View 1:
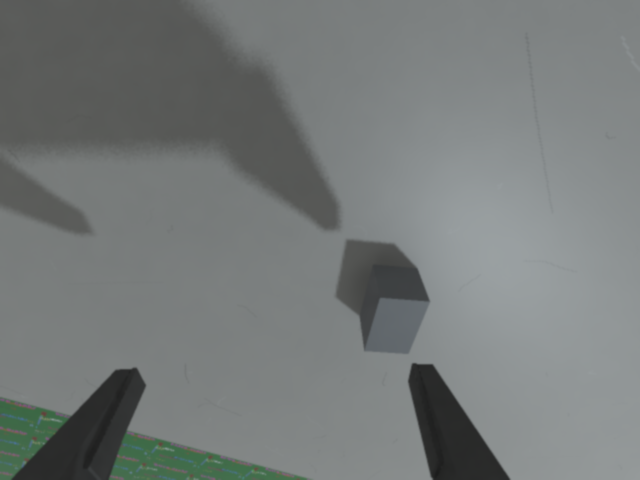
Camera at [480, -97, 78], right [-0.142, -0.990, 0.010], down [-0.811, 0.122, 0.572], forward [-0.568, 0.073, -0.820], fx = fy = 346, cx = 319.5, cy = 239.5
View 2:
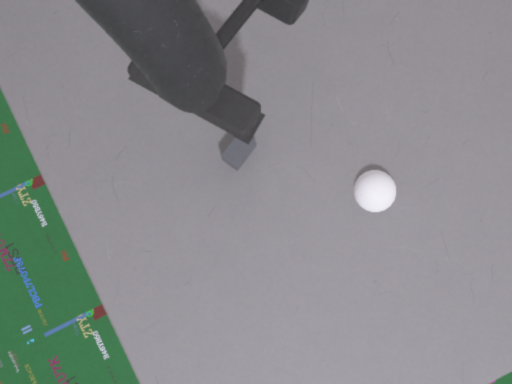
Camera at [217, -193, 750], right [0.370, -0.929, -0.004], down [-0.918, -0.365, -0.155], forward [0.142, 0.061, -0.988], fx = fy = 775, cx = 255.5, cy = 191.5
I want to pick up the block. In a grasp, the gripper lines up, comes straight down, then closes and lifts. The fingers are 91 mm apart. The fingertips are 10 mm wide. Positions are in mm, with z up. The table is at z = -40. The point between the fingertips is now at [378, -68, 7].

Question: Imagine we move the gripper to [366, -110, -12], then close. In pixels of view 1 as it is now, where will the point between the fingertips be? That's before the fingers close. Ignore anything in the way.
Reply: [392, 337]

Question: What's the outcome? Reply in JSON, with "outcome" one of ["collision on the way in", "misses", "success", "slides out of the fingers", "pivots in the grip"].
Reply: {"outcome": "misses"}
